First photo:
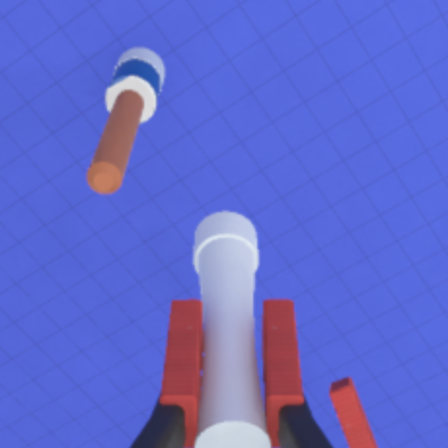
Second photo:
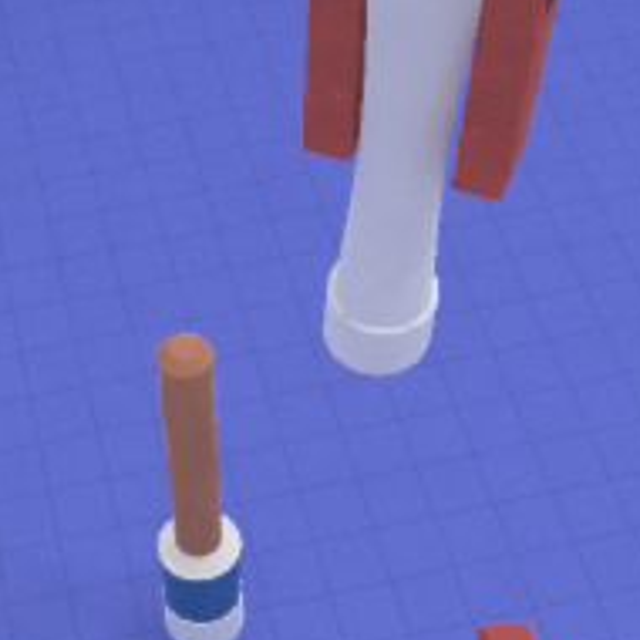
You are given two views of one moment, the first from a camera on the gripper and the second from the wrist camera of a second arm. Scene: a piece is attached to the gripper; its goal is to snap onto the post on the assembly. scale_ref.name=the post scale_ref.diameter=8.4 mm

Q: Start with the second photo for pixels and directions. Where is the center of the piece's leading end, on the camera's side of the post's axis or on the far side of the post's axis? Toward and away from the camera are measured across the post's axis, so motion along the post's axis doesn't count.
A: Camera's side
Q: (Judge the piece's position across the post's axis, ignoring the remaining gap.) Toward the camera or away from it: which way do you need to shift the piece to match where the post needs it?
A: Away
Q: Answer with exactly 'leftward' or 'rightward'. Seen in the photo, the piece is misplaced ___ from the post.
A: rightward
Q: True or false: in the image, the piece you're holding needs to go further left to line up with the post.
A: True
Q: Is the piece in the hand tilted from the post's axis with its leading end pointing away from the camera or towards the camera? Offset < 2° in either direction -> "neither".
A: Away
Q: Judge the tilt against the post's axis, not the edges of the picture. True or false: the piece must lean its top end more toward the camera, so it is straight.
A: False
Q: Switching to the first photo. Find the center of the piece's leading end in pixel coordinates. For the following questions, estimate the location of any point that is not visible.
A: (225, 237)
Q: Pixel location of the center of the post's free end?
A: (103, 181)
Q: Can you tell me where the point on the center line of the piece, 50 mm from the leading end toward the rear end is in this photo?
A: (231, 399)
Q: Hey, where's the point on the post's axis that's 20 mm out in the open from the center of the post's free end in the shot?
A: (89, 222)
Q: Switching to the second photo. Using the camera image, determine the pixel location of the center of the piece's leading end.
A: (376, 332)
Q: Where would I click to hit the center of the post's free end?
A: (184, 347)
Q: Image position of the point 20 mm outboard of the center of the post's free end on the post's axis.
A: (177, 250)
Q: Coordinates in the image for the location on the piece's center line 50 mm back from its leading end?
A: (421, 24)
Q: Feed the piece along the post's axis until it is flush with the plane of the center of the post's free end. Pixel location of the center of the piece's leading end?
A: (367, 423)
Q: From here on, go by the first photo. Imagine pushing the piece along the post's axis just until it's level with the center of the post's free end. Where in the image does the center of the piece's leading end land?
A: (227, 197)
